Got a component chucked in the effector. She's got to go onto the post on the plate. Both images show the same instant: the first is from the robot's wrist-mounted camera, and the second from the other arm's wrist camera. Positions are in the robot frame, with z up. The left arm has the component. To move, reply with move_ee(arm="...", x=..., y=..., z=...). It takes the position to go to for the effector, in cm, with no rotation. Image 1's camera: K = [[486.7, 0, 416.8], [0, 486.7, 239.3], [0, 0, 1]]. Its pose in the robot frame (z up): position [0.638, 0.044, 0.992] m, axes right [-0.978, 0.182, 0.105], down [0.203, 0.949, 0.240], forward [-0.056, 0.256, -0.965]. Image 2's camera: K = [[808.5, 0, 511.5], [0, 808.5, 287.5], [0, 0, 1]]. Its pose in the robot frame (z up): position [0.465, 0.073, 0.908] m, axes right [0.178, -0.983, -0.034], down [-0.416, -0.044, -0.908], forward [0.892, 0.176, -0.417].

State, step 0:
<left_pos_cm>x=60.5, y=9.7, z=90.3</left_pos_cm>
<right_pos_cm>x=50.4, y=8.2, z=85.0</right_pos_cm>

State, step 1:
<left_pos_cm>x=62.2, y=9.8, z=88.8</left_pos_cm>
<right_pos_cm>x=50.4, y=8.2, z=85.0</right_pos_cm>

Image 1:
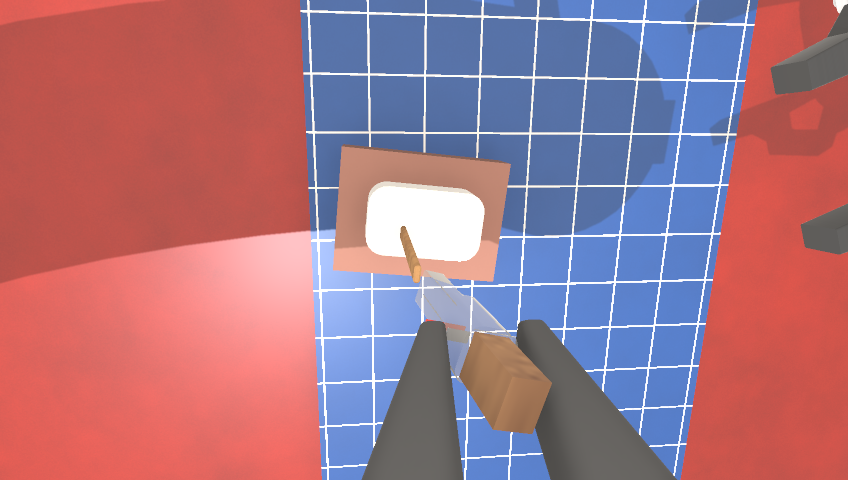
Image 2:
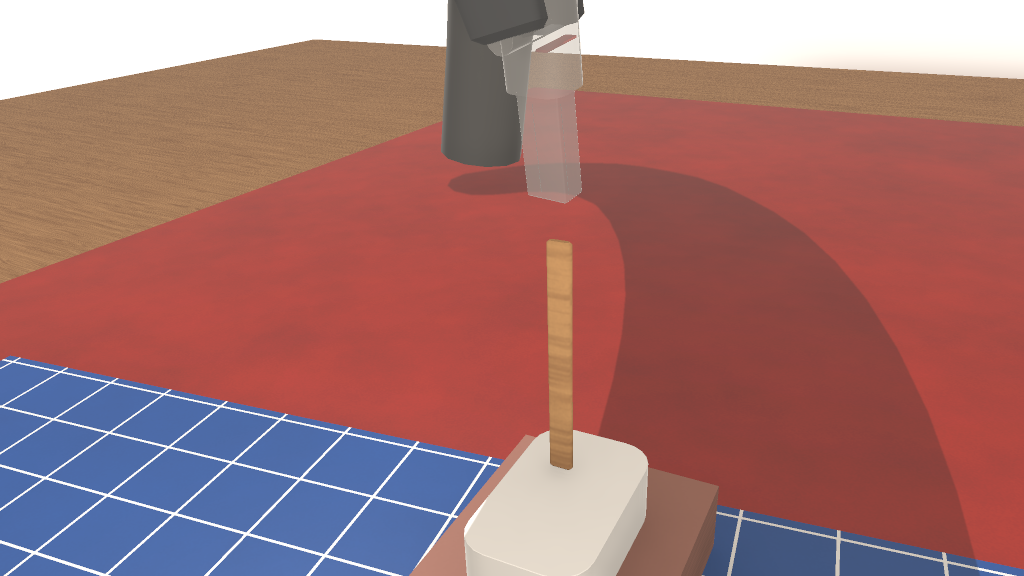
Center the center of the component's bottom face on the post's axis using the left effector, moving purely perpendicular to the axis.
move_ee(arm="left", x=62.4, y=9.7, z=88.8)
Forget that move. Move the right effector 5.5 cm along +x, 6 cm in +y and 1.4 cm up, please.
move_ee(arm="right", x=55.9, y=14.2, z=86.4)
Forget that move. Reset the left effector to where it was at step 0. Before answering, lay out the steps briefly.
Now at x=62.2, y=9.8, z=88.8
Move by x=-1.7, y=-0.1, z=1.5
x: 62.2 - 1.7 = 60.5
y: 9.8 - 0.1 = 9.7
z: 88.8 + 1.5 = 90.3
=> move_ee(arm="left", x=60.5, y=9.7, z=90.3)
